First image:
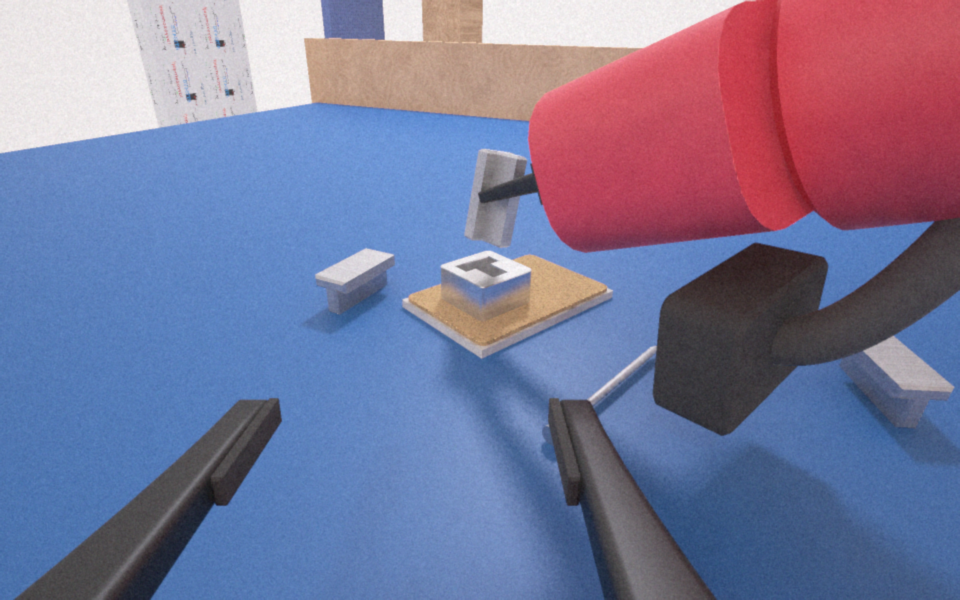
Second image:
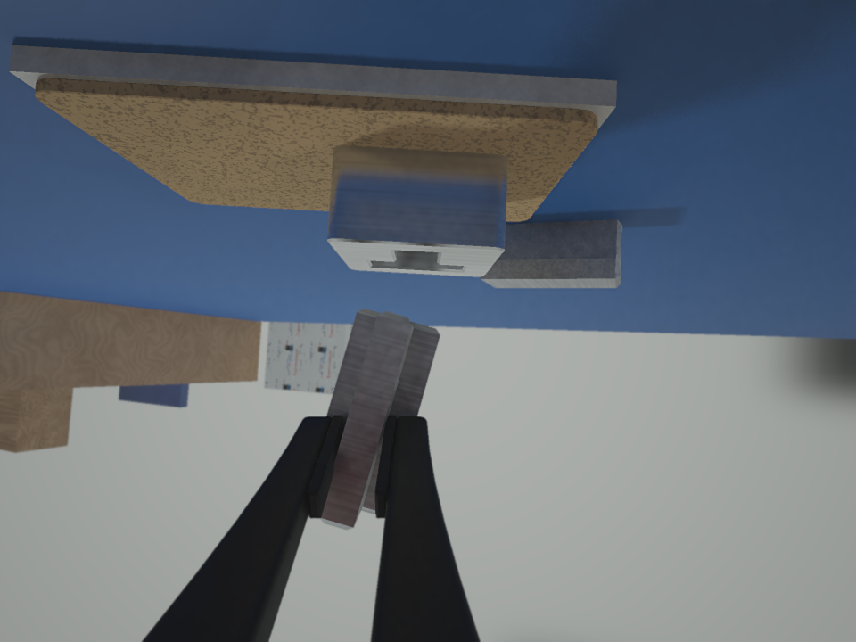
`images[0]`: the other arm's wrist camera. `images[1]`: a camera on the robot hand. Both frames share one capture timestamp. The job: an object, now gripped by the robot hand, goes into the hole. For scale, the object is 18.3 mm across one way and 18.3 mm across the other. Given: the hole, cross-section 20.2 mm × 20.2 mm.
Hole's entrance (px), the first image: (486, 267)
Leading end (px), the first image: (491, 242)
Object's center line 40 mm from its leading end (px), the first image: (507, 155)
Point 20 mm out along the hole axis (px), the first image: (486, 227)
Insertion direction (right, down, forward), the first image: [-0.01, 0.89, 0.46]
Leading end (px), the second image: (399, 317)
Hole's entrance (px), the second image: (416, 261)
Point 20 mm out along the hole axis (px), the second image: (411, 358)
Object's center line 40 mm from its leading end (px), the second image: (344, 508)
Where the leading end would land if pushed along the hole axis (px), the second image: (402, 260)
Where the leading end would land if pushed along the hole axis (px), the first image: (490, 265)

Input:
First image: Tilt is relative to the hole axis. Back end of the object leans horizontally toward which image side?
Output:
Right

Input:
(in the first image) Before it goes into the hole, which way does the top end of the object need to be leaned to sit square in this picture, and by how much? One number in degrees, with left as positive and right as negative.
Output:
9.1°

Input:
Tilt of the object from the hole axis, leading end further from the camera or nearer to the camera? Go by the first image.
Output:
Nearer

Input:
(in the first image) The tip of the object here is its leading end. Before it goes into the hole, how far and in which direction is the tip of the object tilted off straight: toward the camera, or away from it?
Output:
9.1° toward the camera

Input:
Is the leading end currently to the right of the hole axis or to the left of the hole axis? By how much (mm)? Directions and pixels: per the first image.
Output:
Right, 2.1 mm

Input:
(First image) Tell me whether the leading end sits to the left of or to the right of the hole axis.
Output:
Right

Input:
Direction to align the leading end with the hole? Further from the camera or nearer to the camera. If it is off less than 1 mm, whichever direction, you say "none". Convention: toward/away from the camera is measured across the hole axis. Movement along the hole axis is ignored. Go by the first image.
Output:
Nearer
